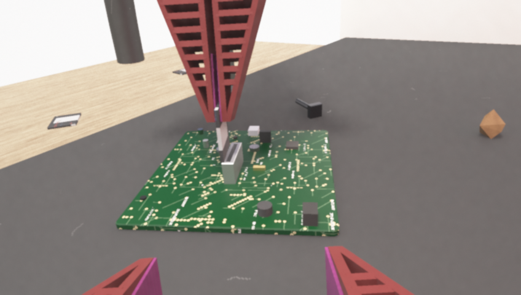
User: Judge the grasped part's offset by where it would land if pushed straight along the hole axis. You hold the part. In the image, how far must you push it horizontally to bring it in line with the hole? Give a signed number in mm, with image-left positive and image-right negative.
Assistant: -4 mm
